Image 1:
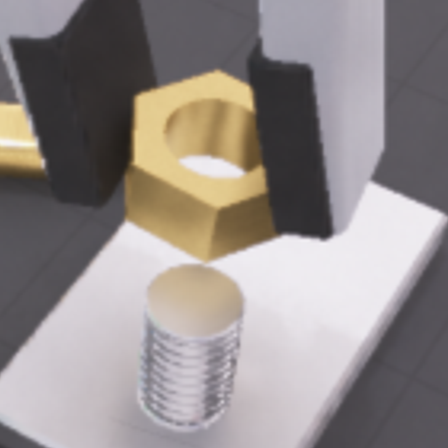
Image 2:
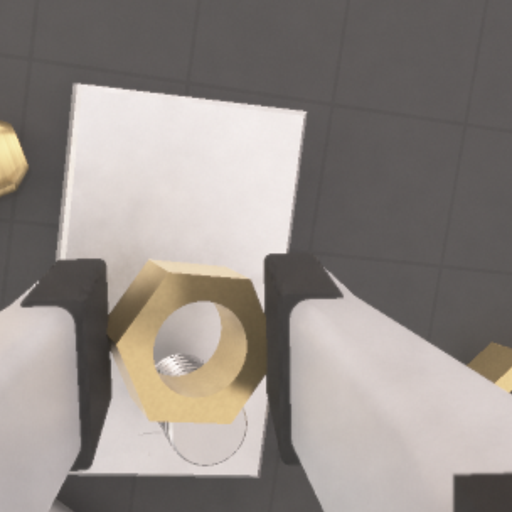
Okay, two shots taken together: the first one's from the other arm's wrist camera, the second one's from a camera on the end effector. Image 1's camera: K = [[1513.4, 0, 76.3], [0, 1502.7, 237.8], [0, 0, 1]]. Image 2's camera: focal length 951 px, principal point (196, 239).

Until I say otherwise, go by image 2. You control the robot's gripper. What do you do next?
Tilt the grasped hex nut's back end 3 degrees to the left, pivoting on its leading end. Shift the grasped hex nut 6 mm to the right and 20 mm toward the bottom of the picture. Then push it straight on.
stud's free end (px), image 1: (195, 299)
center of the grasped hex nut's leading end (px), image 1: (205, 194)
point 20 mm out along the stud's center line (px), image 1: (205, 213)
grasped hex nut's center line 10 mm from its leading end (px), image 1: (214, 152)
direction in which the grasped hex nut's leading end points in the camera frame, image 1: [-0.07, 0.64, 0.77]
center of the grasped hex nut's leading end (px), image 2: (178, 331)
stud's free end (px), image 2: (209, 428)
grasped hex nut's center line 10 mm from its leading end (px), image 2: (194, 344)
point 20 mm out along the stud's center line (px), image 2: (239, 469)
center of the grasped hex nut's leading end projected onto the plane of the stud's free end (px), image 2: (176, 329)
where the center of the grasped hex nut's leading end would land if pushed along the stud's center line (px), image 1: (204, 200)
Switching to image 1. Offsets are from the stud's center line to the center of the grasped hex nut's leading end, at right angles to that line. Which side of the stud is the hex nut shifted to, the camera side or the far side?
The far side, 21 mm.
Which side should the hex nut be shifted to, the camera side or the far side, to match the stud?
The camera side, 21 mm.
